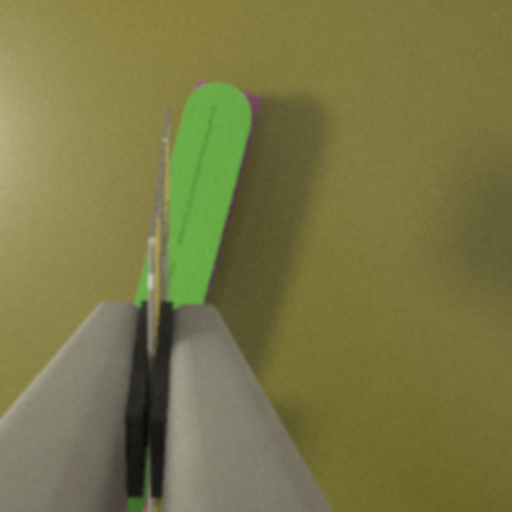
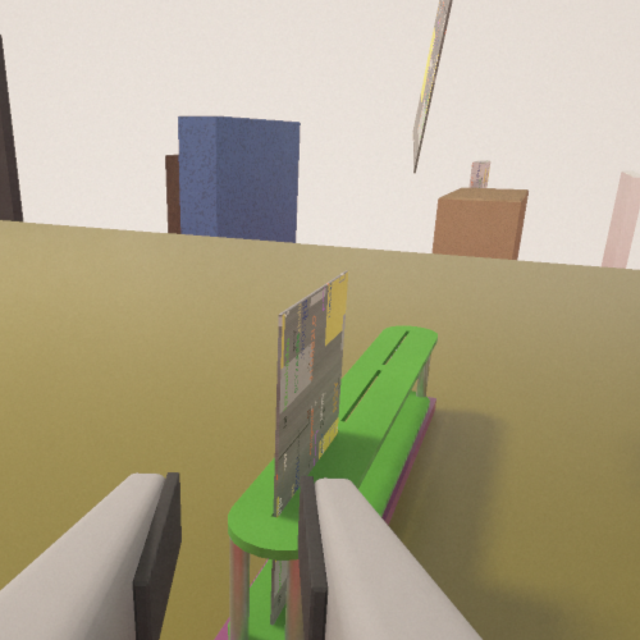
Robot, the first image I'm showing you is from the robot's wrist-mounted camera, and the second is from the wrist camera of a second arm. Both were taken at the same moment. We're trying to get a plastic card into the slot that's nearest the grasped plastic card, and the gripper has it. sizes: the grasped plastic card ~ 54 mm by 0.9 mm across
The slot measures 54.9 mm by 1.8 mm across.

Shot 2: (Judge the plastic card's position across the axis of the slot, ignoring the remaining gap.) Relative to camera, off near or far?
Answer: Near
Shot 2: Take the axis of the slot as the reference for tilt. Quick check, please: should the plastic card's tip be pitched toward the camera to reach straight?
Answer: Yes
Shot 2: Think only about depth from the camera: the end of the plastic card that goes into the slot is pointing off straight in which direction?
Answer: Away from the camera
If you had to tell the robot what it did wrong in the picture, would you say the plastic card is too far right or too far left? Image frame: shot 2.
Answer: I'd say it's too far left.
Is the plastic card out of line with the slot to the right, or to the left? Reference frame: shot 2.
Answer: left
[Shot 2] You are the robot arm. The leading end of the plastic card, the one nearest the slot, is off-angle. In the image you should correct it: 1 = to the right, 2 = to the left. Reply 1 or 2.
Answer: 1
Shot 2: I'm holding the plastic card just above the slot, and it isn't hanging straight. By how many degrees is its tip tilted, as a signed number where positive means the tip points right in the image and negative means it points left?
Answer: -6°
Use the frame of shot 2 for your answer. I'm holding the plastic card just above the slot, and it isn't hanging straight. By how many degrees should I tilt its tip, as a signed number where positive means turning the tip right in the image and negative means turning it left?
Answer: 6°
